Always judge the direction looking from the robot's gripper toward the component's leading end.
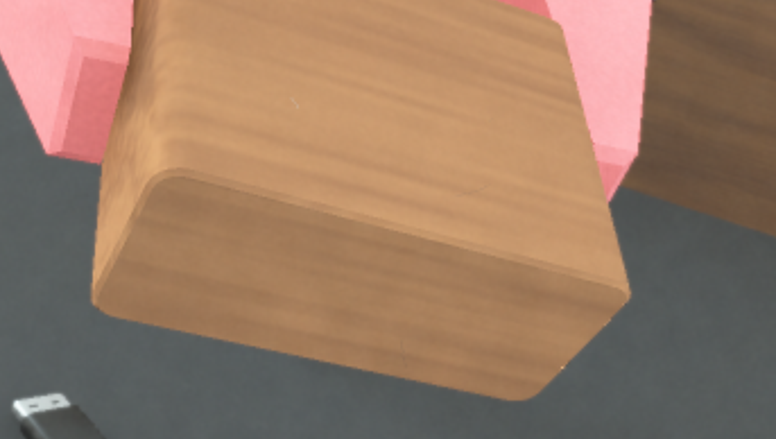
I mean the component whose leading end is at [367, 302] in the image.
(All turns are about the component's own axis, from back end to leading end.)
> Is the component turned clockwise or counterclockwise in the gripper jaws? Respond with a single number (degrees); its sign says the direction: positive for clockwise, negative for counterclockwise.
-6.0
